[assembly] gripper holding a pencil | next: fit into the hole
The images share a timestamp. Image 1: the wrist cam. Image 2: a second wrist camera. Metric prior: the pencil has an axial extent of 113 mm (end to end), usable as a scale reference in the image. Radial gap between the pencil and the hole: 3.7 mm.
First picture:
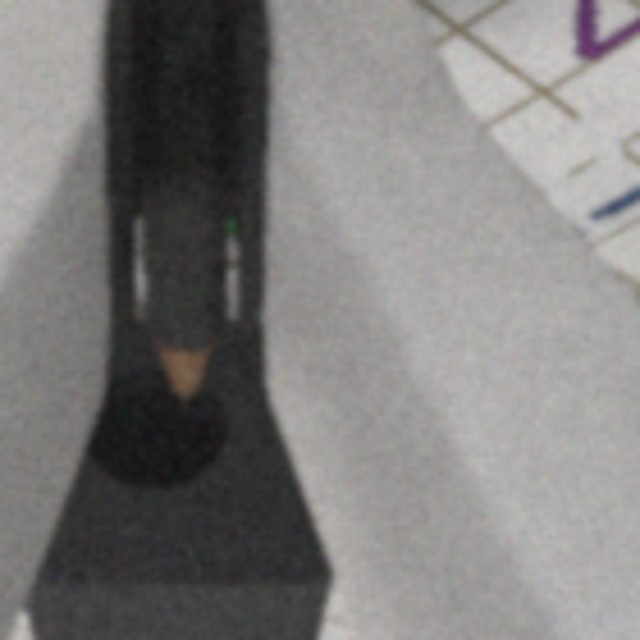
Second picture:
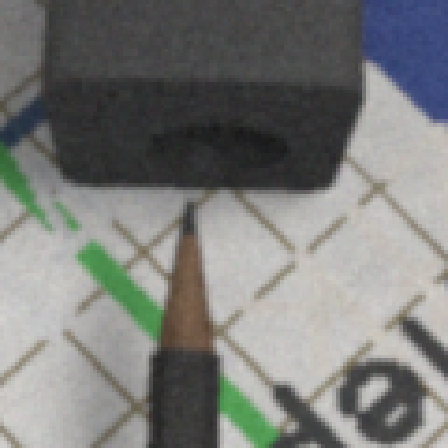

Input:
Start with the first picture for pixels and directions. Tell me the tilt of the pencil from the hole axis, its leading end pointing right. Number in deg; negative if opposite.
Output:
0
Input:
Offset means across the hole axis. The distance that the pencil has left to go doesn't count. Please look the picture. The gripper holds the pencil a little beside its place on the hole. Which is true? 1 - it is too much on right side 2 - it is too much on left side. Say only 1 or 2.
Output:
1
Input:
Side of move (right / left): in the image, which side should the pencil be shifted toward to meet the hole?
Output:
Left
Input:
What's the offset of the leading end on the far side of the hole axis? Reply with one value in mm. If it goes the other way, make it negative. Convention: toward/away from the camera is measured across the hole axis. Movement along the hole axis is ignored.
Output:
-0.7
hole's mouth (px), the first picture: [154, 426]
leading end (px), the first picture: [185, 405]
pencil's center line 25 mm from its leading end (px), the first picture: [186, 276]
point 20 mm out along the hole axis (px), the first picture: [152, 333]
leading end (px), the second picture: [189, 200]
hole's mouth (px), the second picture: [220, 149]
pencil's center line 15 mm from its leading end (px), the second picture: [185, 335]
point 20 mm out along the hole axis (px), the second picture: [216, 326]
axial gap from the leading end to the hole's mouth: 6.2 mm
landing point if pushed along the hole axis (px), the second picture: [191, 147]
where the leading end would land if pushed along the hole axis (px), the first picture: [185, 432]
